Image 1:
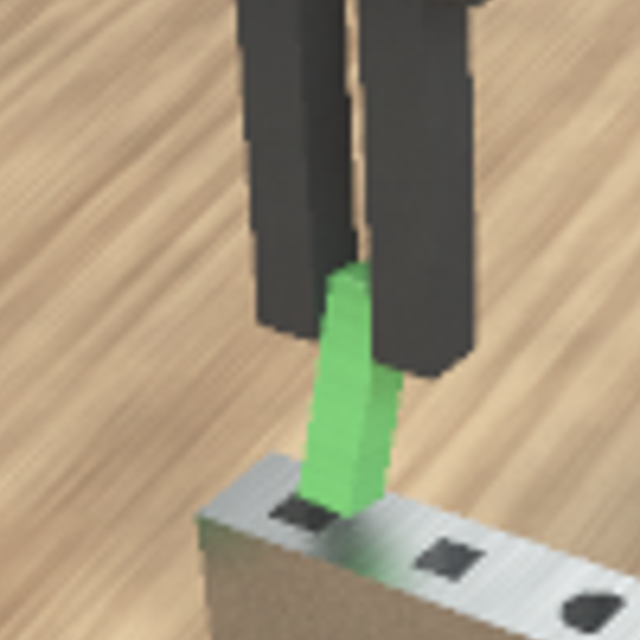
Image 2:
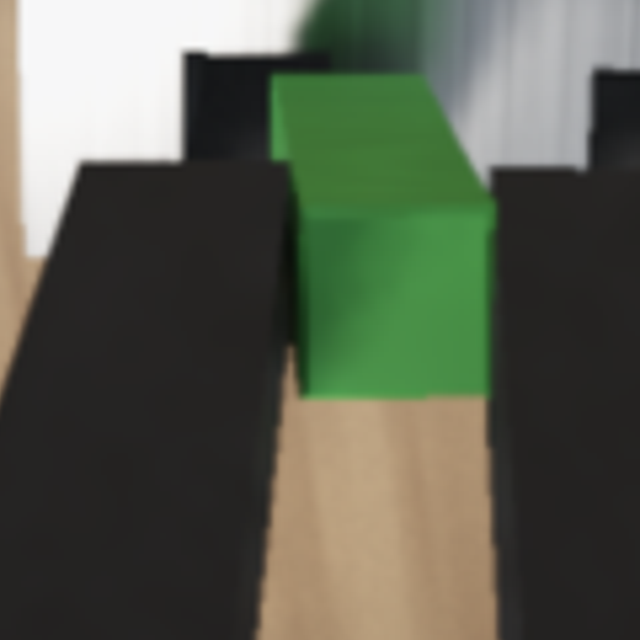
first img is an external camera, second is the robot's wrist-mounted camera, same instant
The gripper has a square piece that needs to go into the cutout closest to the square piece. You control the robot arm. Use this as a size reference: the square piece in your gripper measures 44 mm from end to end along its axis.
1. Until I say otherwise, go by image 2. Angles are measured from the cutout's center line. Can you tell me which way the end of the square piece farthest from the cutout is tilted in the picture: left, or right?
Right

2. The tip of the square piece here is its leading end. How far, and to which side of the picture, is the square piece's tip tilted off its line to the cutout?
4° to the left

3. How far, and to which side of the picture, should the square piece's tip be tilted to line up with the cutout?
4° to the right

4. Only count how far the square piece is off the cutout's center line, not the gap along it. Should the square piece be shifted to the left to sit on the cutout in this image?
Yes

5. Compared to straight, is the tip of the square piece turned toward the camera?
No

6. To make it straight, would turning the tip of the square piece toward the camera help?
Yes
